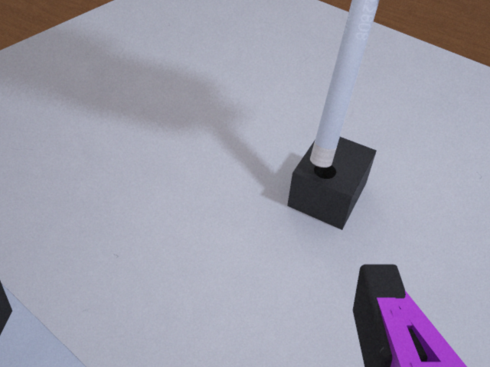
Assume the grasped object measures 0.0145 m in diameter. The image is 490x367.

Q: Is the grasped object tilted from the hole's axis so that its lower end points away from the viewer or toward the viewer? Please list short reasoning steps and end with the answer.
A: Lower end at (320, 162)
50 mm back along its center line: (340, 91)
If it were straight, that would be at (333, 102)
The difference has a component of 15.2 px away from the viewer
At about 1.01 px/mm, that's 15.2 / 1.01 = 15.0 mm
Its top leans asin(15.0 / 50) = 17° that way, so its lower end points toward the viewer
So: Toward

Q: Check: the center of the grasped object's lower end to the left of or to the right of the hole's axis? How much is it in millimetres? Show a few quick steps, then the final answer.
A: Lower end at (320, 162), hole at (325, 170)
Gap along the axis ≈ 7.4 mm
Pushed straight in, it lands at (318, 170)
Its miss has a component of 6.2 px to the left
Scale that way ≈ 1.52 px/mm
Offset = 6.2 / 1.52 = 4.1 mm
So: 4.1 mm left

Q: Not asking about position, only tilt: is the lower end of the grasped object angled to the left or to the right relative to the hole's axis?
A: Left

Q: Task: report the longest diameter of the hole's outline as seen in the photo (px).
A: 23

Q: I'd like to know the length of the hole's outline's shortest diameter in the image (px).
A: 16

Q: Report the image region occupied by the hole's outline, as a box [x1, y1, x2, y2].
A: [313, 162, 336, 178]

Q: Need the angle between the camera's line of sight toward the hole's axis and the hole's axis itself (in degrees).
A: 45

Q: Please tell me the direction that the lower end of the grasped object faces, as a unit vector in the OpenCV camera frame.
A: [-0.17, 0.87, 0.46]

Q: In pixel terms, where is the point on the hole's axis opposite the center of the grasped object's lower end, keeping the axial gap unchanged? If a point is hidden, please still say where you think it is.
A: (326, 163)
